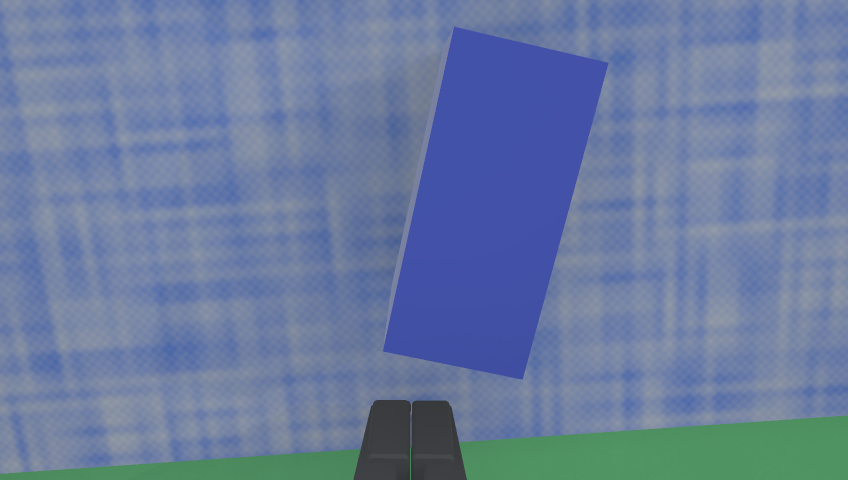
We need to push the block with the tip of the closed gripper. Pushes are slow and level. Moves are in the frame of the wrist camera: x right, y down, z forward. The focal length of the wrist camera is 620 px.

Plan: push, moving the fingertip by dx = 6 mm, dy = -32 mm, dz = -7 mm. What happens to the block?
It slides along with almost no turn.

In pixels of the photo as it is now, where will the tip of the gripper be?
[442, 279]

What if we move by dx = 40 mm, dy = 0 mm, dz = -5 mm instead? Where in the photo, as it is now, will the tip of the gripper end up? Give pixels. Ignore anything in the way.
[618, 445]
